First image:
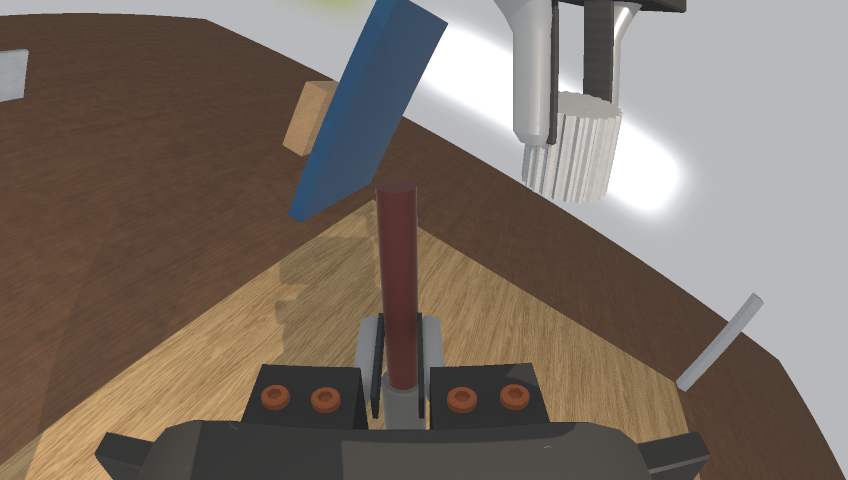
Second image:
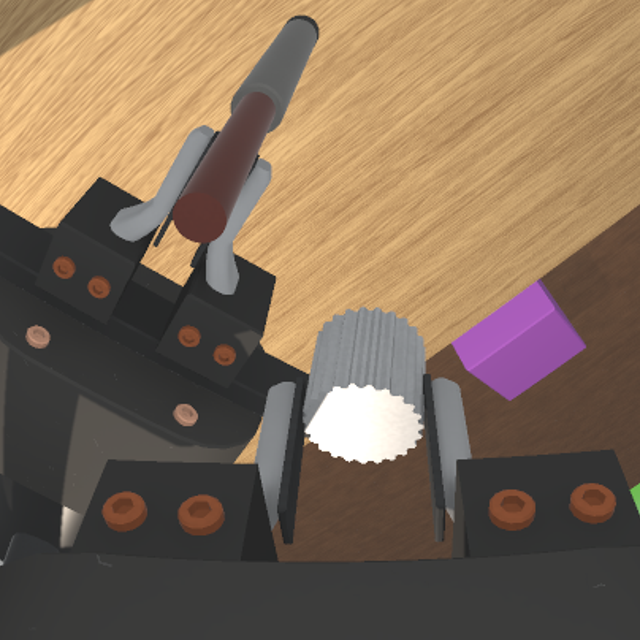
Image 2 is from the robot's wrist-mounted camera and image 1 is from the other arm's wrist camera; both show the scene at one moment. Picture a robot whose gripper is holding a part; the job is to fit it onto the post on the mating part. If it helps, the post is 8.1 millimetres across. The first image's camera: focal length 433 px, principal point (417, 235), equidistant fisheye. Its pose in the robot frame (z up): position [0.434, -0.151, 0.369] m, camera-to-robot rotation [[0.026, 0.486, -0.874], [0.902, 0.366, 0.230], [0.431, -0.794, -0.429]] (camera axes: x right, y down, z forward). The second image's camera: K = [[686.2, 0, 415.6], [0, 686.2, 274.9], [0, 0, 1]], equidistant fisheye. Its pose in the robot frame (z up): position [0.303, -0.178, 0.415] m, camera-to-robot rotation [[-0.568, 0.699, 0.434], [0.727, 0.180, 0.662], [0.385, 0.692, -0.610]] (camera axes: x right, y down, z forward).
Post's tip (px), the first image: (396, 185)
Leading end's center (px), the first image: (564, 181)
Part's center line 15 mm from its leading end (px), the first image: (575, 107)
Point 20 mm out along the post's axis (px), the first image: (393, 82)
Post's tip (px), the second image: (199, 218)
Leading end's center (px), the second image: (370, 348)
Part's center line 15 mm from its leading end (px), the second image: (362, 423)
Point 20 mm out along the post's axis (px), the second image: (162, 292)
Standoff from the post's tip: 2.3 mm
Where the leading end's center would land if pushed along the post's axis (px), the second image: (370, 340)
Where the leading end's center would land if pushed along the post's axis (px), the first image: (563, 192)
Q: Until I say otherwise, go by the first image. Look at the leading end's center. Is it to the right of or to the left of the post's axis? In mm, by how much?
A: Right, 32.5 mm
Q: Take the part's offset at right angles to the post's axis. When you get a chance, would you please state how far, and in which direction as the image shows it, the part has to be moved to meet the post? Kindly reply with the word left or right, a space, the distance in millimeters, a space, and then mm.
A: left 32.5 mm
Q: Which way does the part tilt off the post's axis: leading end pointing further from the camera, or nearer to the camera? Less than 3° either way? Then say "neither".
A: Further
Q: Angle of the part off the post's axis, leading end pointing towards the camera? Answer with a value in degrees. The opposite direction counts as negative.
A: -7.6
